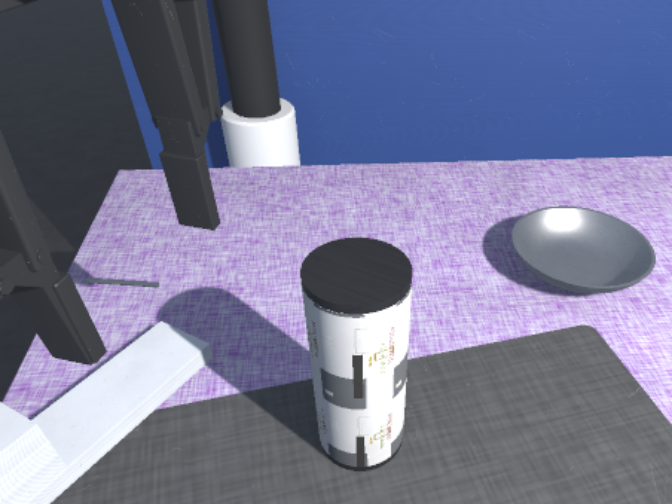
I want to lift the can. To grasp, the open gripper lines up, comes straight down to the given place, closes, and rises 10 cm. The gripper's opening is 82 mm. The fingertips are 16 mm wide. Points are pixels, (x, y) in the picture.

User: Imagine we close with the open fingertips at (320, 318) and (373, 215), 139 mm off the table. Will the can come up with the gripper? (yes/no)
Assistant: no
